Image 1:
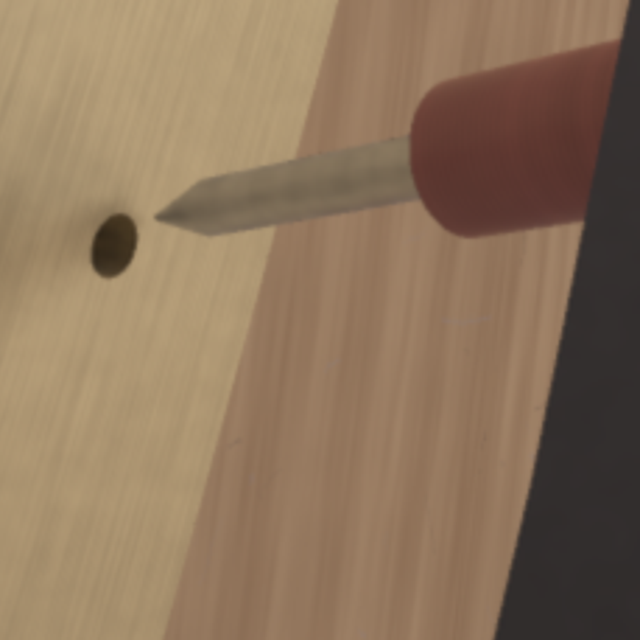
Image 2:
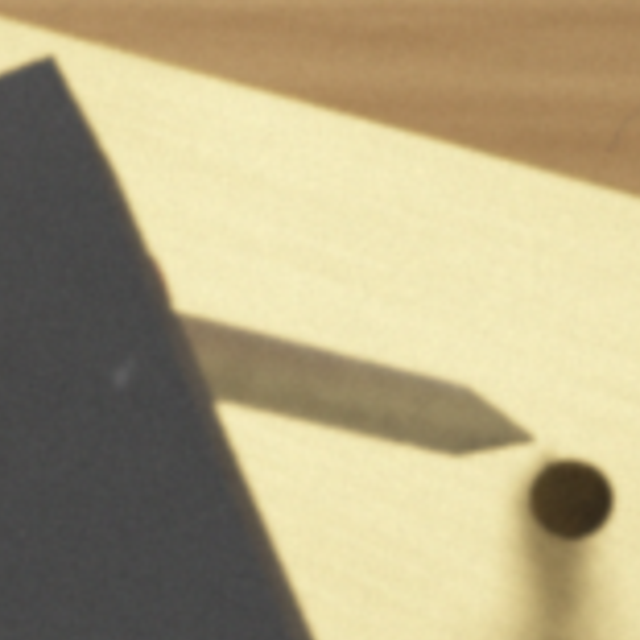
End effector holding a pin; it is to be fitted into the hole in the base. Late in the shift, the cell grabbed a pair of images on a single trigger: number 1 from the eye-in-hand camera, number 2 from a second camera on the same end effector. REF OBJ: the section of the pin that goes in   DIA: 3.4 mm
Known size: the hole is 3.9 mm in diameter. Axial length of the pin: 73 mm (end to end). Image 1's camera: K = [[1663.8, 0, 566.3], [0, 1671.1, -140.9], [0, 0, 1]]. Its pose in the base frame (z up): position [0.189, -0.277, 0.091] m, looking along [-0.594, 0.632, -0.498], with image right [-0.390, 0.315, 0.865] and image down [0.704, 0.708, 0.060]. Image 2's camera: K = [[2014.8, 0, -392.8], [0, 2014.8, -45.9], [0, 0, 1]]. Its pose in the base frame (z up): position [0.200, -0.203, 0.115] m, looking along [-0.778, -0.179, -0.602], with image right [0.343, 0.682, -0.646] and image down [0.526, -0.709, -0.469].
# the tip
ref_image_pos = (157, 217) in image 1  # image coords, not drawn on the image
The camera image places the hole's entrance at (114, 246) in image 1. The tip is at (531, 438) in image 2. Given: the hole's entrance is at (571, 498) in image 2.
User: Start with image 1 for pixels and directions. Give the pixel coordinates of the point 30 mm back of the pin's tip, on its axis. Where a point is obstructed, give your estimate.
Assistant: (521, 146)
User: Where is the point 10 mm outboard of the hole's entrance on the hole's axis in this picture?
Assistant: (242, 276)
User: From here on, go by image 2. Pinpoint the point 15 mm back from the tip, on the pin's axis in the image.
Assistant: (299, 381)
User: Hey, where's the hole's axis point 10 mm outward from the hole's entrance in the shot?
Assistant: (487, 426)
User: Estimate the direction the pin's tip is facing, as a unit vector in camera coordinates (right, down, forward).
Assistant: [0.86, 0.27, 0.43]
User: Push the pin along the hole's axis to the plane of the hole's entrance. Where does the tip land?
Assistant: (540, 446)
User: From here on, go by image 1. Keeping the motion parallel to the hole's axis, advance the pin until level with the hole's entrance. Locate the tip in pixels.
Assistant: (144, 214)
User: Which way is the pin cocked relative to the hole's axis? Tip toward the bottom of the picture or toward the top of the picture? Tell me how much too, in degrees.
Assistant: Down, 14°
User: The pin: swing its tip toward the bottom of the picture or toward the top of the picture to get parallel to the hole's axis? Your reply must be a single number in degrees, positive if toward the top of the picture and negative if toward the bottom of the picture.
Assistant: 14
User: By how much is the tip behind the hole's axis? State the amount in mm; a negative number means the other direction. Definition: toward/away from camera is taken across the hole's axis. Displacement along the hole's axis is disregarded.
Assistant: 1.7
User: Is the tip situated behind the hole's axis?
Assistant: Yes
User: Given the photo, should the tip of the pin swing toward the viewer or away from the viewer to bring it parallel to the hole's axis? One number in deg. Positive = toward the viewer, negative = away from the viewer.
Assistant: 15
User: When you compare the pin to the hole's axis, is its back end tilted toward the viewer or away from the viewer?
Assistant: Toward
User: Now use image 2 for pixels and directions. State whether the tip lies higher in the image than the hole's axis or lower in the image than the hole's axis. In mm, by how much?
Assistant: Higher, 2.7 mm
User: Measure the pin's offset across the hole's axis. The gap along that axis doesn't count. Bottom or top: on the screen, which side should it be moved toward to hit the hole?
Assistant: bottom
